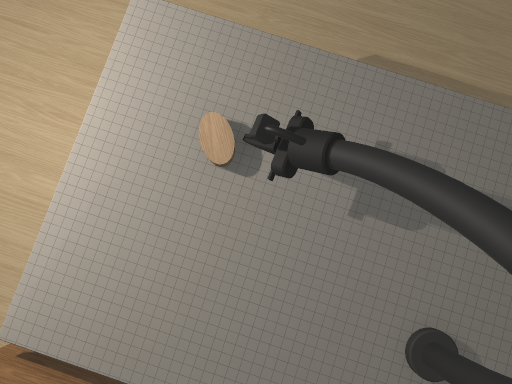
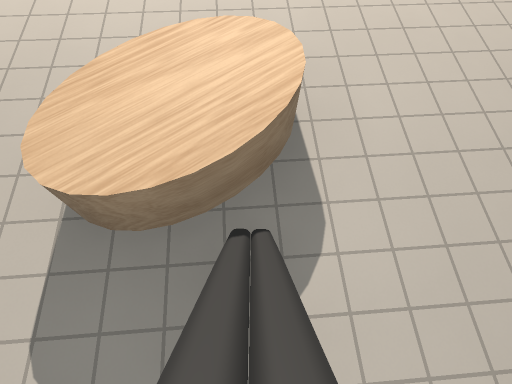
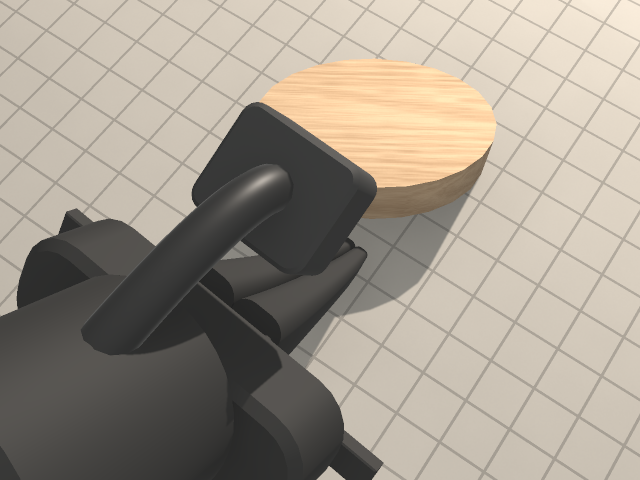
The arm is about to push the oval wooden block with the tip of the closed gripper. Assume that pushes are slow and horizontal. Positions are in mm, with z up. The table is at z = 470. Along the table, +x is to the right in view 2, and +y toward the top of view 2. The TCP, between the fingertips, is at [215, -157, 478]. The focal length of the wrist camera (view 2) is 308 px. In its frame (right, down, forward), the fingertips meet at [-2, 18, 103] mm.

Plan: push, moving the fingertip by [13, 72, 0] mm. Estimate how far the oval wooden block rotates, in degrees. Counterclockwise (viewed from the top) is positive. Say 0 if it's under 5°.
23

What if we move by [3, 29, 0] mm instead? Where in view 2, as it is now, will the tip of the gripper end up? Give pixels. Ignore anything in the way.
[259, 169]

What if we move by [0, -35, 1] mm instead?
[249, 364]
